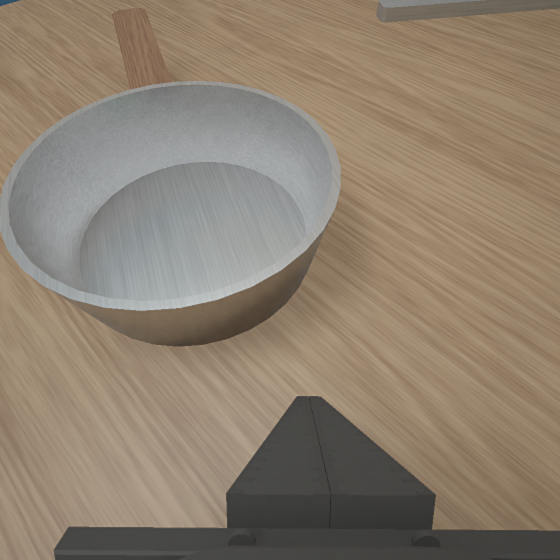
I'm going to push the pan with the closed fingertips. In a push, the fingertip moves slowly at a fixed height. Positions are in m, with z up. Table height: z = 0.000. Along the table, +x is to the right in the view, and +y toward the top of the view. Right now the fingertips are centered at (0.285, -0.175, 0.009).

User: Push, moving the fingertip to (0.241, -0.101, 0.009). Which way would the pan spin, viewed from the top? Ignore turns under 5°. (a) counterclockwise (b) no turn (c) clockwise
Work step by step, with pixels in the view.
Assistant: The push goes from (308, 414) to (207, 252).
In the view, it goes mostly up.
The center of mass is at (186, 204). Projected to the push's height, it's at (189, 215).
The push's line passes through the center of mass.
Pushing up, through the center of mass, slides it with almost no turn.
Answer: b

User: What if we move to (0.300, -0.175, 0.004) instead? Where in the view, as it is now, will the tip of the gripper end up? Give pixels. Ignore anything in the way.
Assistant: (347, 418)
